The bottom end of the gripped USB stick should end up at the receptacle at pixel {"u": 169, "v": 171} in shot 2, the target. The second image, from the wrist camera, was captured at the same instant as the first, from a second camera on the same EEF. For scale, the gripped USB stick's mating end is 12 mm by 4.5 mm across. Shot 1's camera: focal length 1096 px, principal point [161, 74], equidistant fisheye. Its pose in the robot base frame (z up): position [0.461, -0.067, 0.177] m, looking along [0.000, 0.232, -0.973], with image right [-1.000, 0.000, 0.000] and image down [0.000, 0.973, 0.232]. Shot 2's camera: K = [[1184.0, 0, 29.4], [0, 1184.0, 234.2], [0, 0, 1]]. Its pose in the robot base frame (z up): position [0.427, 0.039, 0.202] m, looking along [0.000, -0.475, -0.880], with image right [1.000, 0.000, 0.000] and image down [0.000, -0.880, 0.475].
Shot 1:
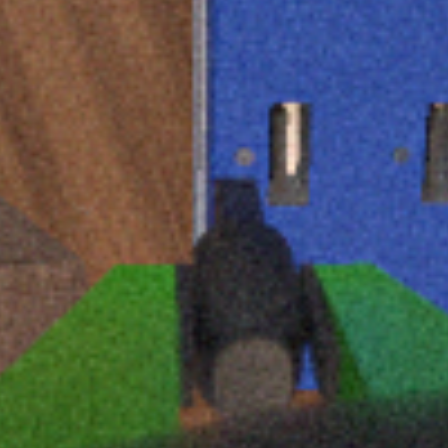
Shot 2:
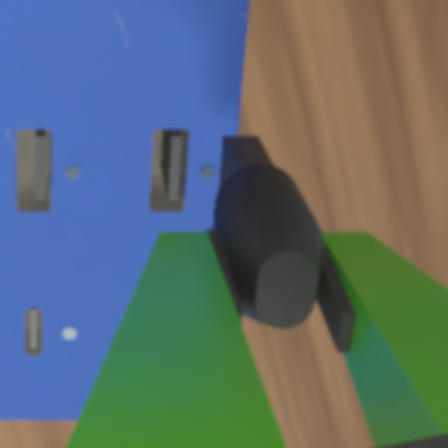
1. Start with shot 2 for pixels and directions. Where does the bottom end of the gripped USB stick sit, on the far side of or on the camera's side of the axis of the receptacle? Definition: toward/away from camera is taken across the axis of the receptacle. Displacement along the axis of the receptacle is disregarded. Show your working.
Shot 2: tip at [237, 179], receptacle at [169, 171]
Shot 1: tip at [234, 229], receptacle at [289, 155]
Let g be the gap along the axis, d the offset away from shot 2's camera, and s the offset to the right in shot 2
s ≈ 8.0 mm
In shot 2 it looks 3.0 mm out along the axis: 0.44 g + 0.9 d - 0.05 s = 3.0
In shot 1 it looks 5.2 mm out along the axis: 0.32 g - 0.95 d - 0.04 s = 5.2
Solving: g = 11.6 mm, d = -1.9 mm
Final answer: camera's side
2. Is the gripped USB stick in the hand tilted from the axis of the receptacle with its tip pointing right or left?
left
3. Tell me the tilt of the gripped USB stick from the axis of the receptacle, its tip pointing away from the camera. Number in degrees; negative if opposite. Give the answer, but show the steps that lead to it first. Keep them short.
Tip at [237, 179]
20 mm back along its center line: [267, 249]
If it were straight, that would be at [265, 259]
The difference has a component of 8.7 px towards the camera
At about 7.85 px/mm, that's 8.7 / 7.85 = 1.1 mm
Its tail end leans asin(1.1 / 20) = 3° that way, so its tip points away from the camera
Final answer: 3
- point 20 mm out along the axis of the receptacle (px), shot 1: [312, 218]
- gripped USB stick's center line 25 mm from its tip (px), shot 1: [249, 353]
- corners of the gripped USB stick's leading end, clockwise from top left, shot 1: [213, 176], [257, 176], [253, 279], [211, 279]
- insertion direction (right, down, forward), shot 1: [0.00, -0.23, 0.97]
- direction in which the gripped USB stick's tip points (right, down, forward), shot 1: [0.01, -0.29, 0.96]
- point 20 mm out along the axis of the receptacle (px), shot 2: [186, 242]
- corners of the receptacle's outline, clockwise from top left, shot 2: [153, 129], [189, 129], [184, 212], [148, 212]
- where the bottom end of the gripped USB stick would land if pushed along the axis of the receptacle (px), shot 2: [223, 141]
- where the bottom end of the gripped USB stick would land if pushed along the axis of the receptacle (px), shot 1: [227, 192]
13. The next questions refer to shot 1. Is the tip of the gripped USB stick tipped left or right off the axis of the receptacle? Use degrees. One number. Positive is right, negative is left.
1
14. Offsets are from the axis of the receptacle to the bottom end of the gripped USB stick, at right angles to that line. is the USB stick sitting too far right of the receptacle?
no
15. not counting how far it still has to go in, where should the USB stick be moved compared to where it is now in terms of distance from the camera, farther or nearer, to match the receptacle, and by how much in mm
nearer, 2.3 mm
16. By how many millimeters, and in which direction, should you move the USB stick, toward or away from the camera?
2.3 mm toward the camera
